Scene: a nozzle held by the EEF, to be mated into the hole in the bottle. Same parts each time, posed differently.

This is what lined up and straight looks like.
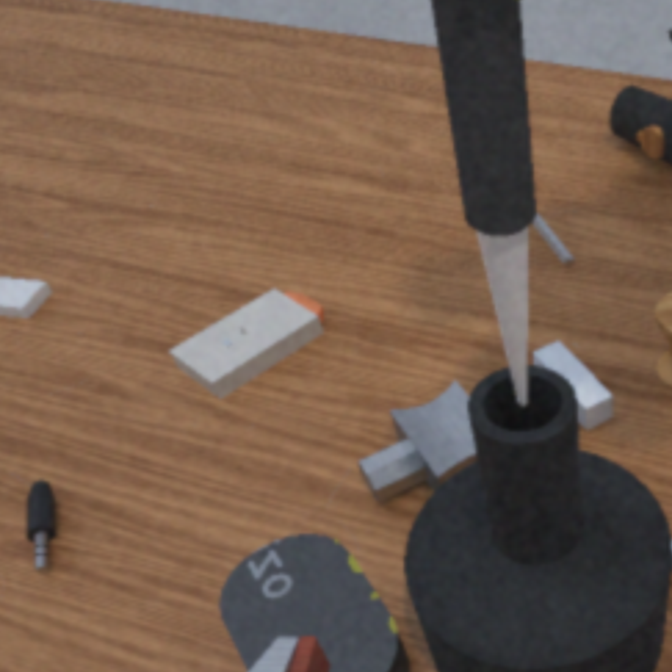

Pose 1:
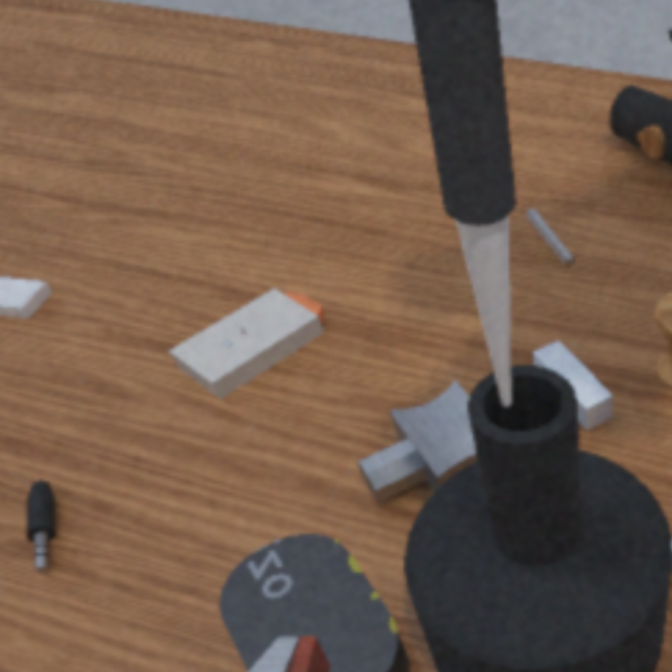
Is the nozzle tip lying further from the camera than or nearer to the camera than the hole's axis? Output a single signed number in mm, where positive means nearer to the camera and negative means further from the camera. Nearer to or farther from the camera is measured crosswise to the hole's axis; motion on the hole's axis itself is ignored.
1
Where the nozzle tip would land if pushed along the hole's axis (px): (507, 408)

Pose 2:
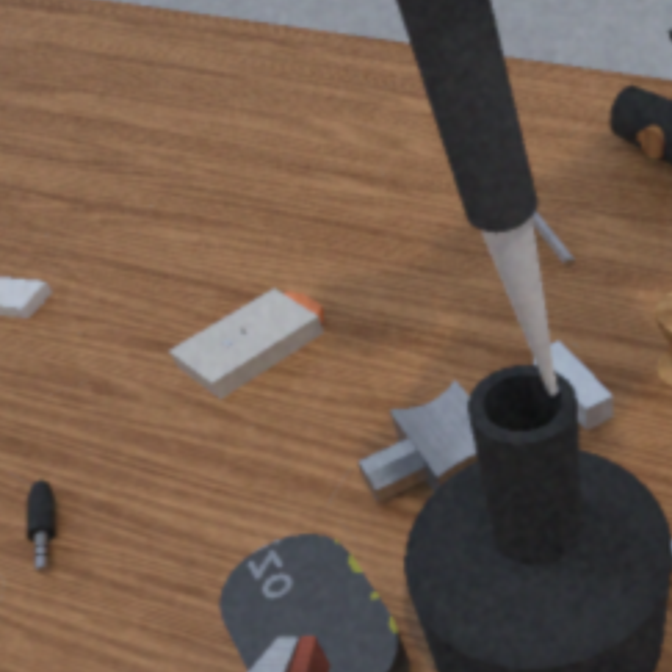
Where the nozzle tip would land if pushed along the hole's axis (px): (553, 401)

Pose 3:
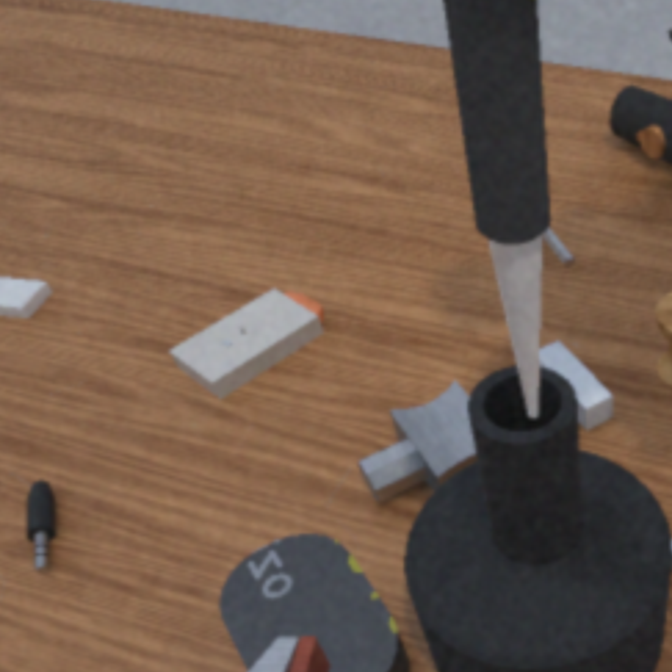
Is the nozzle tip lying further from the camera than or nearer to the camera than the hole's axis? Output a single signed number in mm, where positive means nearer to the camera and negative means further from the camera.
7
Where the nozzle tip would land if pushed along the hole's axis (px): (534, 424)

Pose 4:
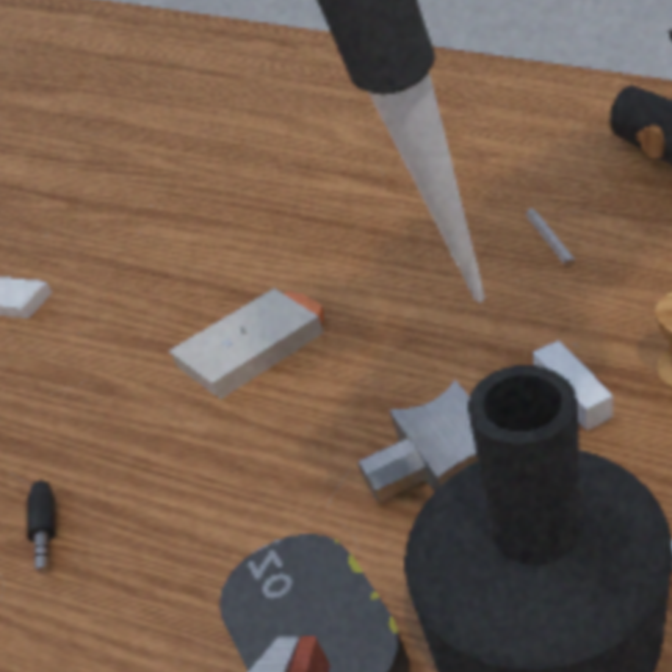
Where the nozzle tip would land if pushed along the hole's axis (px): (496, 405)

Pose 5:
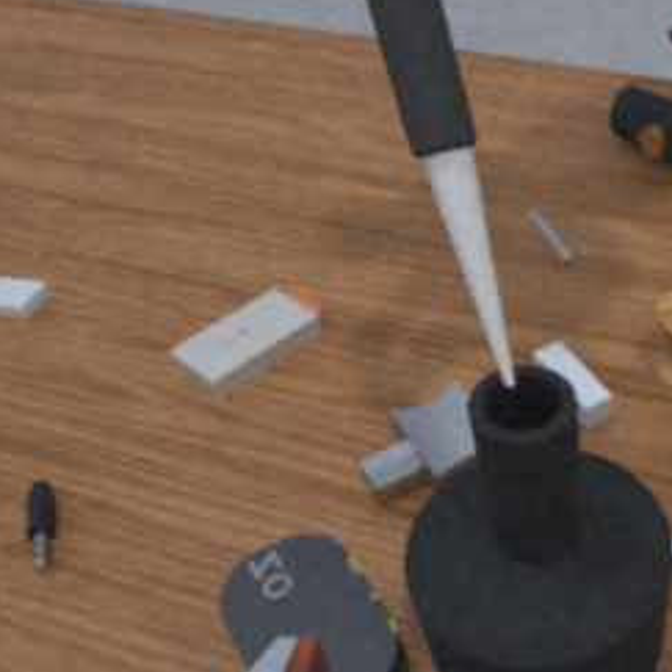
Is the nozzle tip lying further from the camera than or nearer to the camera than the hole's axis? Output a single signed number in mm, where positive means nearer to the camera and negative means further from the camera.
4
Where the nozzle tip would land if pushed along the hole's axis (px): (514, 417)
